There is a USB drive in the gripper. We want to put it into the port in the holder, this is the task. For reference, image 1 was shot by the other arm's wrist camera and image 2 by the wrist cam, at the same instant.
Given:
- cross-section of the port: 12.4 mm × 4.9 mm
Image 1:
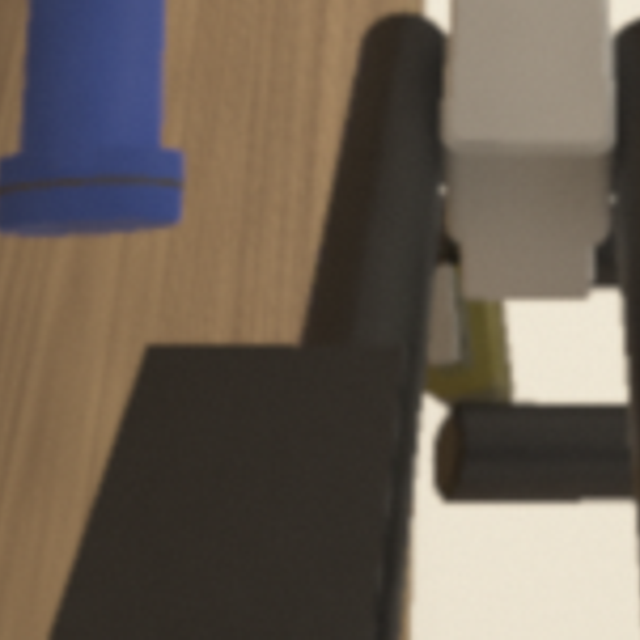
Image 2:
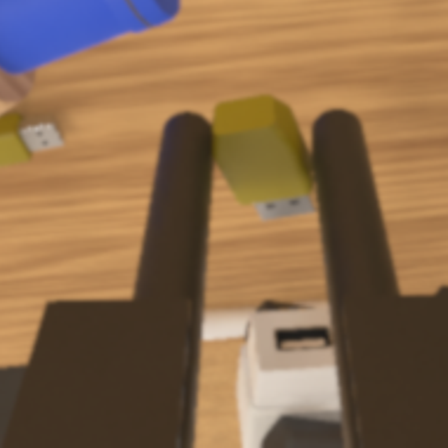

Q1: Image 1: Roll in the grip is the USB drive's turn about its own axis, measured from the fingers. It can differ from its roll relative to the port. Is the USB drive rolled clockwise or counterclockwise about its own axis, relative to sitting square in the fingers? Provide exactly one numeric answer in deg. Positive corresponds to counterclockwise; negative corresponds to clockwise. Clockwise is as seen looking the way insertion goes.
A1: 1
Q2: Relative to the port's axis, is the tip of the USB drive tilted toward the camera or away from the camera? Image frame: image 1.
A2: Toward
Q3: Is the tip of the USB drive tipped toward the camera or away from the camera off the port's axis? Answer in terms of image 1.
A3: Toward
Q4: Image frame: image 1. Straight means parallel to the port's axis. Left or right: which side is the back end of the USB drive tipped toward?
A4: Right
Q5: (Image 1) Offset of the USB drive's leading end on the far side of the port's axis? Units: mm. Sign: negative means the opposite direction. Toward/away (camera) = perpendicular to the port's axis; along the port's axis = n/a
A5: 4.7
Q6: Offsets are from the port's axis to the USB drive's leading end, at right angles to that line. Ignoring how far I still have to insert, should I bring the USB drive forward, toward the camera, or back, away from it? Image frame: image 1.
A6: I should bring it forward.
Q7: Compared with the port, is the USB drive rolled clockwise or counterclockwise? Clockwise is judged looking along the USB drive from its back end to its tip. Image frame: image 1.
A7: Clockwise
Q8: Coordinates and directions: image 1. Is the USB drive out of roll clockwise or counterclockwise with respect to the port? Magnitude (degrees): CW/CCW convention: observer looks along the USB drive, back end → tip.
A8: Clockwise, 7 deg
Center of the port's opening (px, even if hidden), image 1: (527, 214)
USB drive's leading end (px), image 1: (437, 314)
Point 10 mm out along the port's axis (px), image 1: (527, 260)
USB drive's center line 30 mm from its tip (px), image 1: (474, 348)
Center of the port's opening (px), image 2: (302, 338)
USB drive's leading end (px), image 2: (288, 207)
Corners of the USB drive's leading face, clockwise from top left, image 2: (261, 202), (314, 193), (315, 213), (262, 221)
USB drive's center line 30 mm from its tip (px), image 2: (252, 132)
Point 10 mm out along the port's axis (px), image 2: (307, 311)
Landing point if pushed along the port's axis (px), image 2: (277, 292)
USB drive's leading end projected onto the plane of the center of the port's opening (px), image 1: (430, 182)
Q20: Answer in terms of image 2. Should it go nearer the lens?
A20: Yes
